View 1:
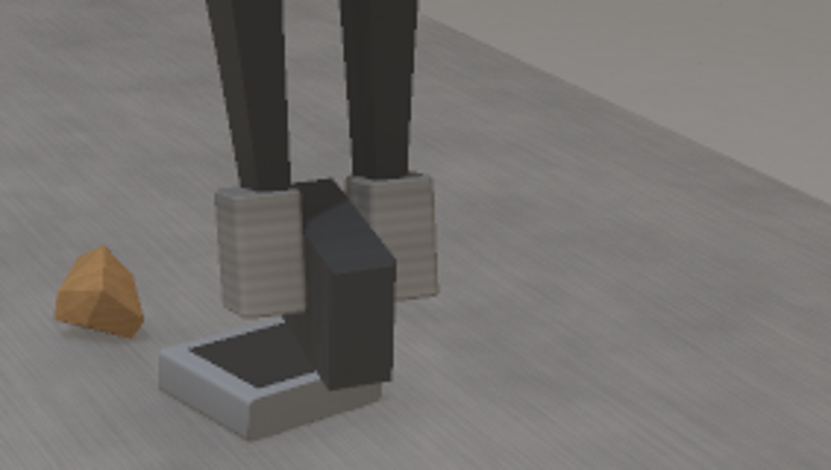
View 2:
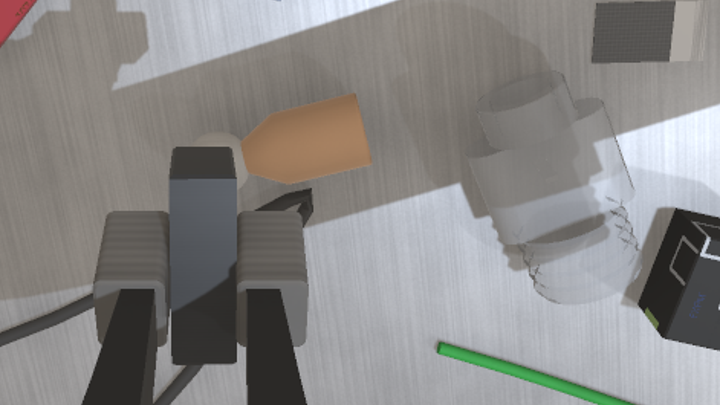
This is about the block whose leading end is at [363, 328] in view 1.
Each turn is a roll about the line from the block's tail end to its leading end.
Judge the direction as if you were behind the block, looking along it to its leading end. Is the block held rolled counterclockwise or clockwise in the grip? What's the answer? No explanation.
clockwise
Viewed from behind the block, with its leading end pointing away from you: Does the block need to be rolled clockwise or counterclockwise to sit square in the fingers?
counterclockwise
